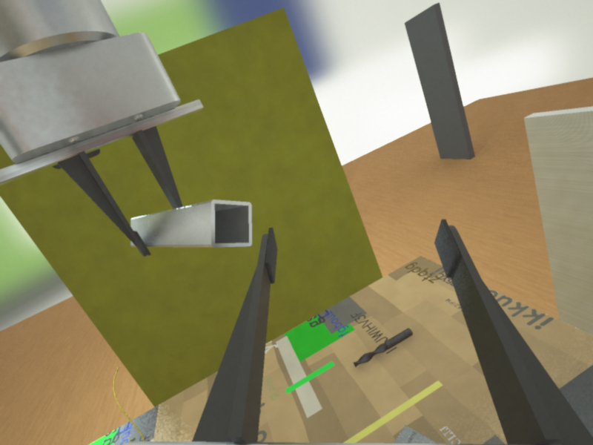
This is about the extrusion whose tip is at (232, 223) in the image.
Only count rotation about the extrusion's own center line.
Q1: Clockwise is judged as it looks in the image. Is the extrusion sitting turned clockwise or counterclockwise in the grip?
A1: clockwise
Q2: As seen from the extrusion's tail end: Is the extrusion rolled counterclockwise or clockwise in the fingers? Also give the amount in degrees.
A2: 30° counterclockwise
